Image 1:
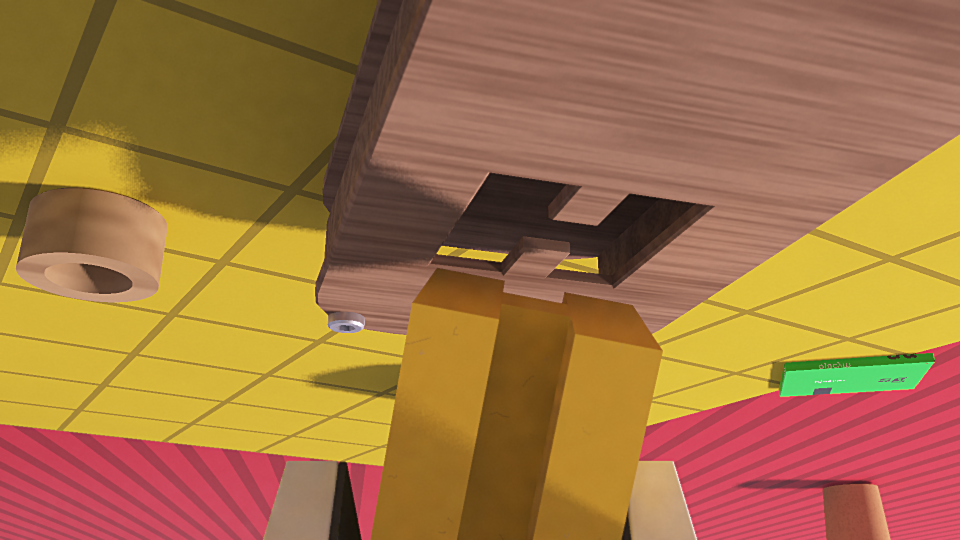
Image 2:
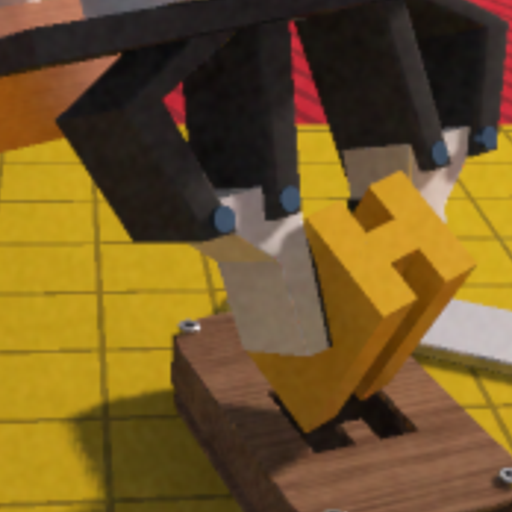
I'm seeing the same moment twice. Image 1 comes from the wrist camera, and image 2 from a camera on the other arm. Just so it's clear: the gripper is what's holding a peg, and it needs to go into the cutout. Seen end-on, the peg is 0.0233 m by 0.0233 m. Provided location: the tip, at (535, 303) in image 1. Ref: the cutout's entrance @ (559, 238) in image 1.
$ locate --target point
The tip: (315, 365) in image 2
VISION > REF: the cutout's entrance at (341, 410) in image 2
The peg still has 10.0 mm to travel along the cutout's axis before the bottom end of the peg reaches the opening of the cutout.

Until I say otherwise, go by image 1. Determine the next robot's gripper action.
Swing the peg's tail end 13° right and 30° toward the camera, pivoting on its tip. Turn it 17° clockwise, as seen from its tail end. Move the peg 2.9 mm right and 5.8 mm away from the camera. Then slide it straight in.
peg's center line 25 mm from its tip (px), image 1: (491, 527)
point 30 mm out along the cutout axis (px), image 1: (570, 508)
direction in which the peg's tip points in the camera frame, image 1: [0.18, -0.97, -0.15]
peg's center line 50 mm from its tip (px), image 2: (391, 242)
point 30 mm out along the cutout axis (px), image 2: (352, 288)
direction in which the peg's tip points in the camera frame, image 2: [-0.23, 0.51, 0.83]
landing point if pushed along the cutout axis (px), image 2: (312, 404)
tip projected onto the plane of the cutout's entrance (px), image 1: (533, 217)
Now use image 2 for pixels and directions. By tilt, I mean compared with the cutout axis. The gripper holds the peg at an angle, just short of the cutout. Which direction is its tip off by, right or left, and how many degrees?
Left, 14 degrees
